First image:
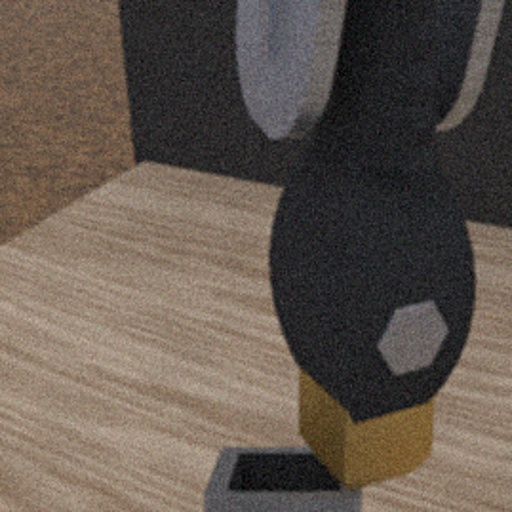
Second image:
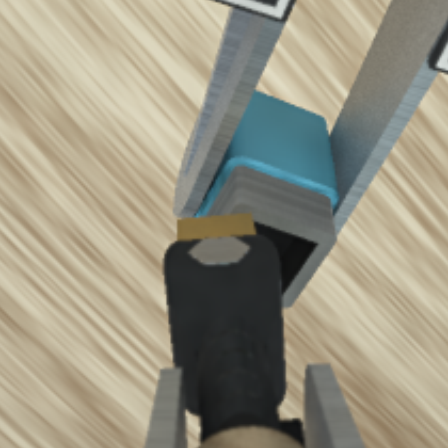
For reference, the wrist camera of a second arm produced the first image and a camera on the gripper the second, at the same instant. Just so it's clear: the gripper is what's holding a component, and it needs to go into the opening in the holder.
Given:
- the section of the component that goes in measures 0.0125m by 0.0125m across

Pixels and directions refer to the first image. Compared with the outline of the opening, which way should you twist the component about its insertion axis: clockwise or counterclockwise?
Twist it clockwise.

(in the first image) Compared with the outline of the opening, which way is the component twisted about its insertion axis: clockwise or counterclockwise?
It's twisted counterclockwise.

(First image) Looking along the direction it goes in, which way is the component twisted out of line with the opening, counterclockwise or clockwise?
It's twisted 28° counterclockwise out of line.

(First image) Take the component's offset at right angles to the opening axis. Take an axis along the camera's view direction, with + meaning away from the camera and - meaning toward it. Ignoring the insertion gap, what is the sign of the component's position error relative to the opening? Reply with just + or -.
-

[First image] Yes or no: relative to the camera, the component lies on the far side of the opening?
No

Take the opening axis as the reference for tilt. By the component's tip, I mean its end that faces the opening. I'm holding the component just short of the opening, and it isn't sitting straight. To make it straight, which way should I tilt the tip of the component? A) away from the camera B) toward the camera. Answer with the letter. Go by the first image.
B

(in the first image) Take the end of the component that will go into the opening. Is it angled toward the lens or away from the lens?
Away from the lens

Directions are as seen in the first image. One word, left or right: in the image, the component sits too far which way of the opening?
right

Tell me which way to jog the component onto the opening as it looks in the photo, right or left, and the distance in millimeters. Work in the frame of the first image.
Left, 10.1 millimeters
